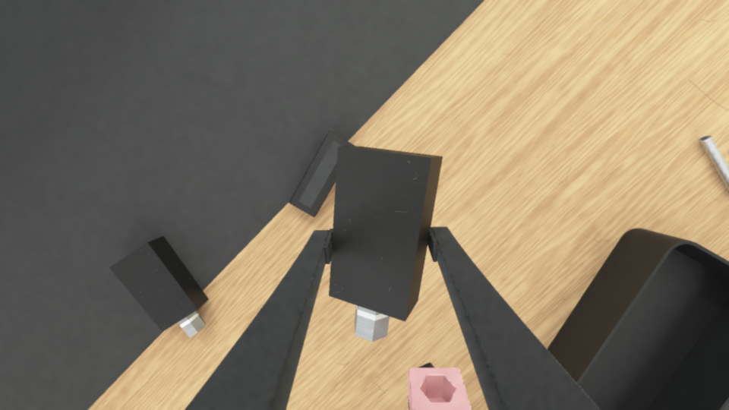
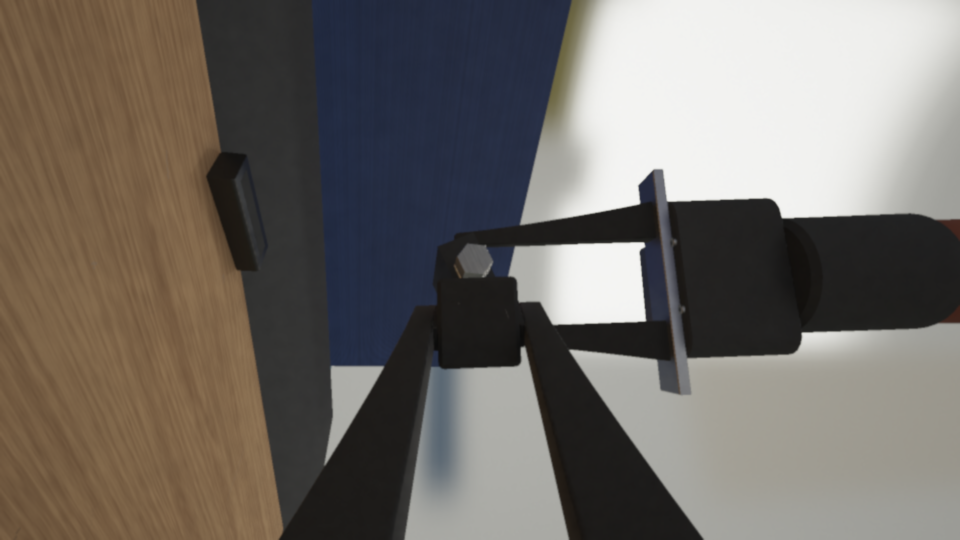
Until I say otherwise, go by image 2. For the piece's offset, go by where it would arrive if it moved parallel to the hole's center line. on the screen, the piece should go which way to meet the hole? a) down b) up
a

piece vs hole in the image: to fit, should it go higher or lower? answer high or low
low

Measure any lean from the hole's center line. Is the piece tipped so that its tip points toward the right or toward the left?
Its tip points toward the right.

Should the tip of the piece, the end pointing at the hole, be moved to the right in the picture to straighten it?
No

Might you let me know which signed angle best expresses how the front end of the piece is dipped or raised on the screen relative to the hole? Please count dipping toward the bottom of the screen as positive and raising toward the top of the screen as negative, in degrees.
-8°

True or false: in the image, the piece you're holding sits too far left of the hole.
True

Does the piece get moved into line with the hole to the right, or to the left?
right

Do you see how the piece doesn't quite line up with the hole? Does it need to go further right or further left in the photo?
It needs to go further right.
